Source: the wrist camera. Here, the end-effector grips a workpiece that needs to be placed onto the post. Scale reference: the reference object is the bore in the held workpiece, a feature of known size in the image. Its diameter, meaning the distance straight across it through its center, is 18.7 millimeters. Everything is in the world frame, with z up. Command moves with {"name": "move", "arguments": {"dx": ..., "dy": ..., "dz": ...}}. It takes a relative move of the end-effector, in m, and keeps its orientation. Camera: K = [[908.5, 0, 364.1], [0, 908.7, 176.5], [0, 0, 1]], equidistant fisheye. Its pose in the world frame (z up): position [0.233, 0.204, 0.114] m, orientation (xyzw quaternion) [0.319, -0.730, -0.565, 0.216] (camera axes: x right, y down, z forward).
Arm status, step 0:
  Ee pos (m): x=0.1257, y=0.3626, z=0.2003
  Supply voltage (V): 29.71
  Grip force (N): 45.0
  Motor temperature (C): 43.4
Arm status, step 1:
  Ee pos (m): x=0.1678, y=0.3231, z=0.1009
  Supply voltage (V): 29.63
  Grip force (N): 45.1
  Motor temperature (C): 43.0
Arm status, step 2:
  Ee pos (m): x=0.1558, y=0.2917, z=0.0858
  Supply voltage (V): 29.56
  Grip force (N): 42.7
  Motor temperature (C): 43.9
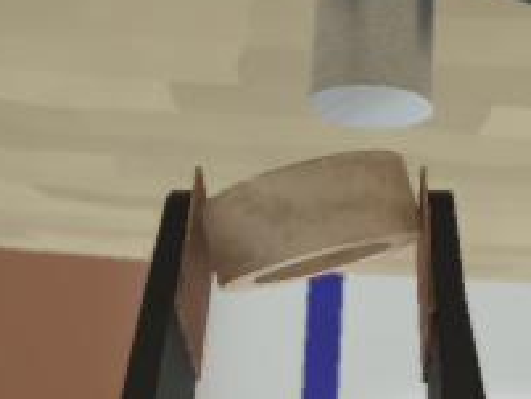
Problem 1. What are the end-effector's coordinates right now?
x=0.1558, y=0.2917, z=0.0858

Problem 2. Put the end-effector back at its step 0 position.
{"name": "move", "arguments": {"dx": -0.0301, "dy": 0.0709, "dz": 0.1145}}

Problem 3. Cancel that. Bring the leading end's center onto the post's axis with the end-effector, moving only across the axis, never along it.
{"name": "move", "arguments": {"dx": -0.0097, "dy": -0.0023, "dz": 0.0000}}
